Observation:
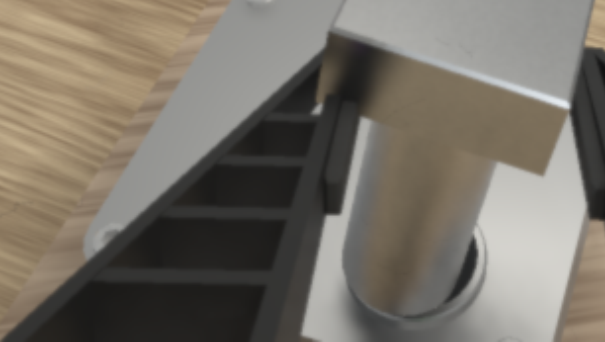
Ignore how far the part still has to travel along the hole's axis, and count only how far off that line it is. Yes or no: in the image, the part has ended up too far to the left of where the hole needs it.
Yes
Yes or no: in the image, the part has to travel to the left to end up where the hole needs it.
No
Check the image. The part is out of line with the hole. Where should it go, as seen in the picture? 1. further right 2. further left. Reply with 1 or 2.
1
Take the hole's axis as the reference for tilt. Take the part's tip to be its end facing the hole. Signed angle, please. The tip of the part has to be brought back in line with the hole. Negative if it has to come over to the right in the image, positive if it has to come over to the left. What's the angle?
-10°
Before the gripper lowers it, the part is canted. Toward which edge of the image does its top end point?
Right
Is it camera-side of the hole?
Yes.
